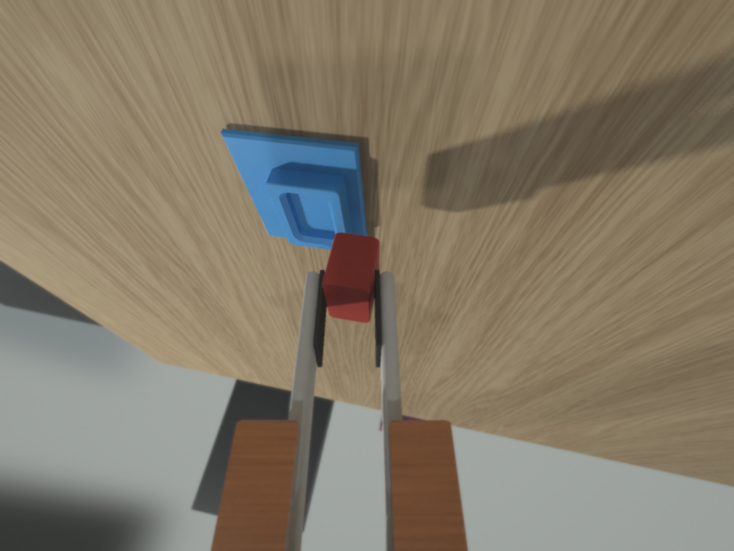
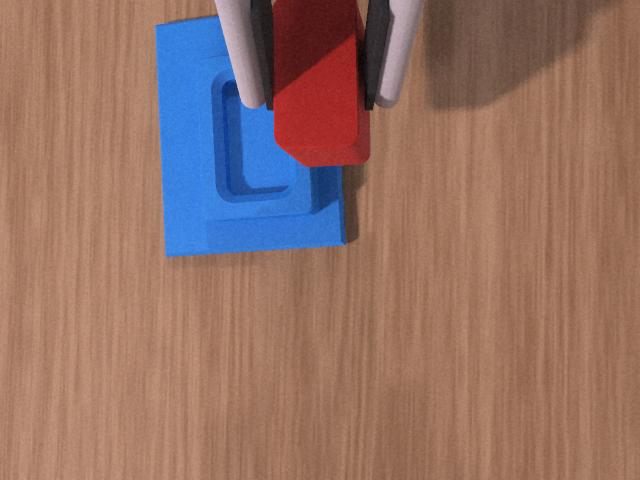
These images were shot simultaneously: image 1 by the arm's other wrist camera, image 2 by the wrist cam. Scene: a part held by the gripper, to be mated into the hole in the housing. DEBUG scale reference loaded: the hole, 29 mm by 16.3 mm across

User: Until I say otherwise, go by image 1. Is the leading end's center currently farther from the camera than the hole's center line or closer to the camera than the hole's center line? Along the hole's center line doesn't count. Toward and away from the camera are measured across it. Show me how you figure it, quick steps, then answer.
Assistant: Image 1: leading end at [358, 255], hole at [310, 221]
Image 2: leading end at [332, 99], hole at [252, 133]
Let g be the gap along the axis, d the offset away from image 1's camera, and s the offset to the right in image 1
s ≈ 20.9 mm
In image 1 it looks 6.3 mm out along the axis: 0.85 g + 0.53 d - 0.04 s = 6.3
In image 2 it looks -15.4 mm across the axis (down is positive): 0.93 d - 0.38 s = -15.4
Solving: g = 13.4 mm, d = -8.0 mm
=> closer
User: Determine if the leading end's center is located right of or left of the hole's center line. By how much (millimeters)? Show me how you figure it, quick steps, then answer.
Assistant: Leading end at [358, 255], hole at [310, 221]
Gap along the axis ≈ 13.5 mm
Pushed straight in, it lands at [365, 226]
Its miss has a component of 54.0 px right
Scale that way ≈ 2.59 px/mm
Offset = 54.0 / 2.59 = 20.8 mm
=> 20.8 mm right
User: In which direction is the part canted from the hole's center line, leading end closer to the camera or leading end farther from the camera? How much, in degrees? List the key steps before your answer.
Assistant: Leading end at [358, 255]
20 mm back along its center line: [347, 304]
If it were straight, that would be at [346, 305]
The difference has a component of 0.3 px closer to the camera
At about 1.13 px/mm, that's 0.3 / 1.13 = 0.3 mm
Its rear end leans asin(0.3 / 20) = 1° that way, so its leading end points farther from the camera
=> 1 degree farther
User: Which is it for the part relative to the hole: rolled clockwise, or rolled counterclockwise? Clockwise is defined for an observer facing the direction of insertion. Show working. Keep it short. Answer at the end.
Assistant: Across its leading end, its midline runs from [337, 252] to [379, 259]
Matched to the hole, that would run from [337, 253] to [379, 258]
So it's rolled about 2° clockwise
=> clockwise
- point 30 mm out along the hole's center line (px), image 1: [289, 288]
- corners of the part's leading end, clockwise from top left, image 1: [334, 230], [379, 237], [379, 277], [340, 271]
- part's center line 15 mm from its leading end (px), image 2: [319, 77]
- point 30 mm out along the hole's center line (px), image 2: [204, 100]
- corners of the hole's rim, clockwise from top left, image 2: [218, 78], [282, 70], [288, 190], [224, 195]
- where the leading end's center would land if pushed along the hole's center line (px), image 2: [343, 114]
